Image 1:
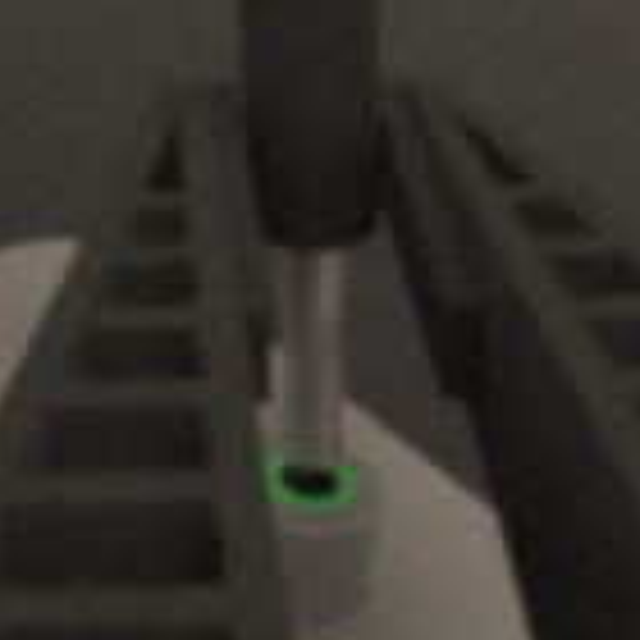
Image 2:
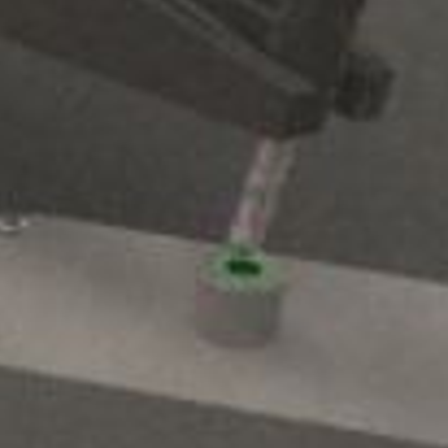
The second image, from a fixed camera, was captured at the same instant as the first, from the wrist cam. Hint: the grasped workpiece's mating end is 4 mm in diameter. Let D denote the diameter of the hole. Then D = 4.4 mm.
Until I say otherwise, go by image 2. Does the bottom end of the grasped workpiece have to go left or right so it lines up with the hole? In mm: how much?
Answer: Right, 0.5 mm

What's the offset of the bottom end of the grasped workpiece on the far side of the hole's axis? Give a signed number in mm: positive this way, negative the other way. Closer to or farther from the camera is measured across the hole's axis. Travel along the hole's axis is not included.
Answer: +0.4

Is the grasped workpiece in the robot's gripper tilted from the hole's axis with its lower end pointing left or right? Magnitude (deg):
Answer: Left, 8°

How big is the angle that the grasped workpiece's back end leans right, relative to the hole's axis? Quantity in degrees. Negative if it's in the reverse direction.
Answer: +8

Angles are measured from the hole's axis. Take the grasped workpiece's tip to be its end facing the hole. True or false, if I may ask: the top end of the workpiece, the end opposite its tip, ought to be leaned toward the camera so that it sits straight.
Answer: True

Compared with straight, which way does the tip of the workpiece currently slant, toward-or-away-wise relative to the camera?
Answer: Toward the camera
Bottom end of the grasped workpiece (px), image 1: (313, 460)
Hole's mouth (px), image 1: (309, 479)
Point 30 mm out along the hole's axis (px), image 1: (367, 89)
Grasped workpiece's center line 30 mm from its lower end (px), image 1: (309, 50)
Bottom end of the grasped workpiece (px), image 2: (241, 250)
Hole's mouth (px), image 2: (243, 268)
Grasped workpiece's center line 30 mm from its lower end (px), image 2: (316, 23)
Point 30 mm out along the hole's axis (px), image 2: (282, 40)
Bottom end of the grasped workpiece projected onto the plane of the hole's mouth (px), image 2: (239, 265)
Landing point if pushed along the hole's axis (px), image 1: (310, 485)
